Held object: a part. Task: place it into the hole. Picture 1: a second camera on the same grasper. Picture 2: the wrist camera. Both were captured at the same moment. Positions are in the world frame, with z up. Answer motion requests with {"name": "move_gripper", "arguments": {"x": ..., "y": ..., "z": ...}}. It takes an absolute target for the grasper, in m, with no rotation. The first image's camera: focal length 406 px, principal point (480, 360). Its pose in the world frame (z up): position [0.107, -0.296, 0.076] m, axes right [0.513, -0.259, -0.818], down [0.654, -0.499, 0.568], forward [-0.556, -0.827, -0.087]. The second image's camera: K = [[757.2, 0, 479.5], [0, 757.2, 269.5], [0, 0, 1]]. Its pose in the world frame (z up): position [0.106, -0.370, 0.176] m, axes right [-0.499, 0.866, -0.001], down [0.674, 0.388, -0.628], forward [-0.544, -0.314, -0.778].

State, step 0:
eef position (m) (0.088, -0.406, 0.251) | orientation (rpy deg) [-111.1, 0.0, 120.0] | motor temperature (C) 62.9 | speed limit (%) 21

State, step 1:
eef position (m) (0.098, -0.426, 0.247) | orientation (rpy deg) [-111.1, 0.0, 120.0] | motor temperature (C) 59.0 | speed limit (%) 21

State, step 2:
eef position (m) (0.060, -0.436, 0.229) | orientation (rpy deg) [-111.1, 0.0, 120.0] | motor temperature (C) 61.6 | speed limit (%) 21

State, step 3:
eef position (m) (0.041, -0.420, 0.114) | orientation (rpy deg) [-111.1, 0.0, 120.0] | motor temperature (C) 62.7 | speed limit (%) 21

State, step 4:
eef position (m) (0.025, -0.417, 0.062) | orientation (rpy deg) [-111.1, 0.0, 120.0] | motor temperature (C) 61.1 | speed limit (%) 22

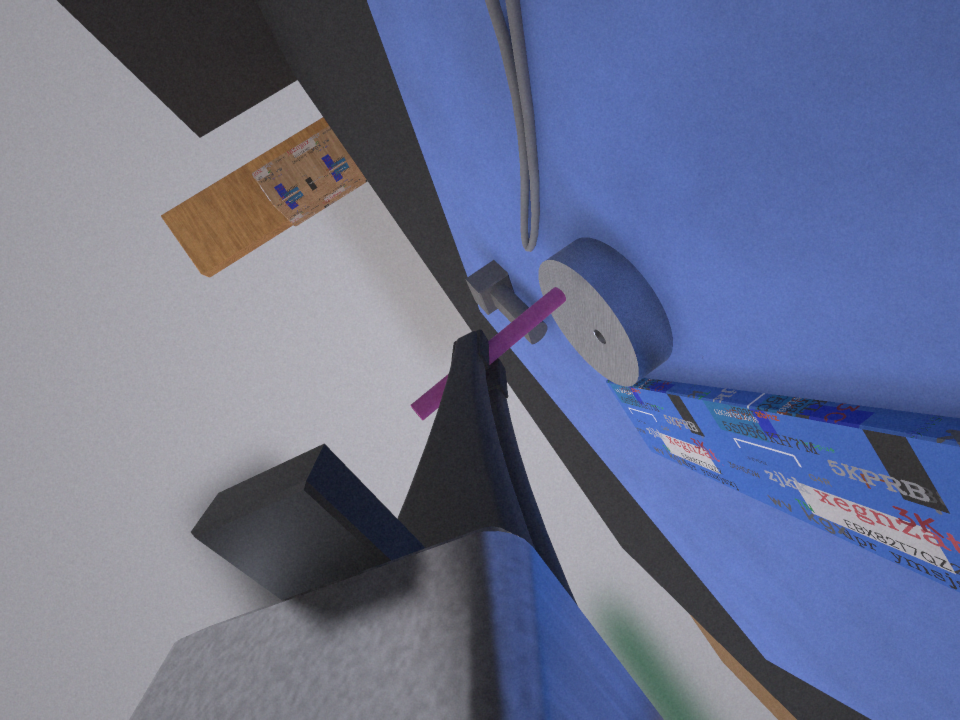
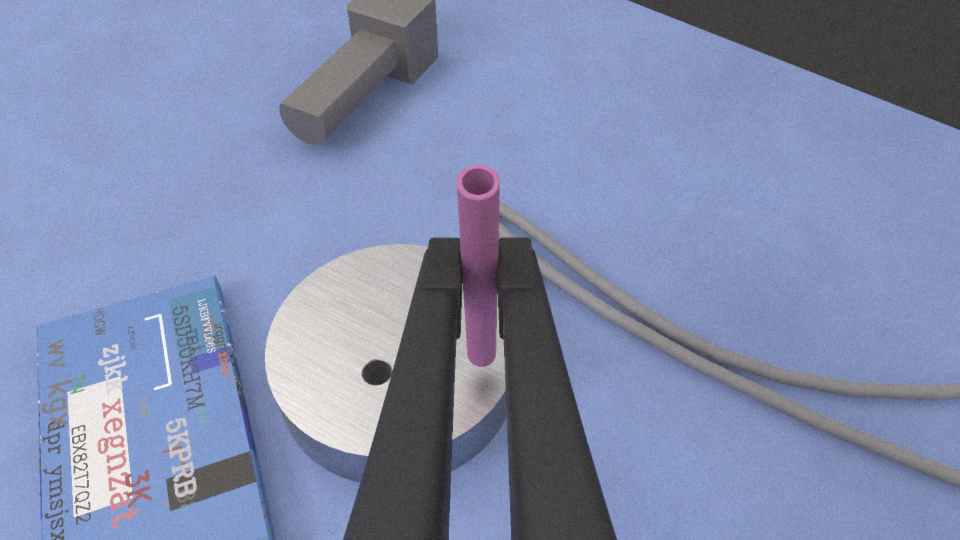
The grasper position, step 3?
(0.041, -0.420, 0.114)
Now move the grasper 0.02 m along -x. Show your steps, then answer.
Now at (0.025, -0.417, 0.062)
Move by (-0.020, 0.000, 0.000)
x: 0.025 - 0.020 = 0.005
y: -0.417 + 0.000 = -0.417
z: 0.062 + 0.000 = 0.062
Answer: {"name": "move_gripper", "arguments": {"x": 0.005, "y": -0.417, "z": 0.062}}
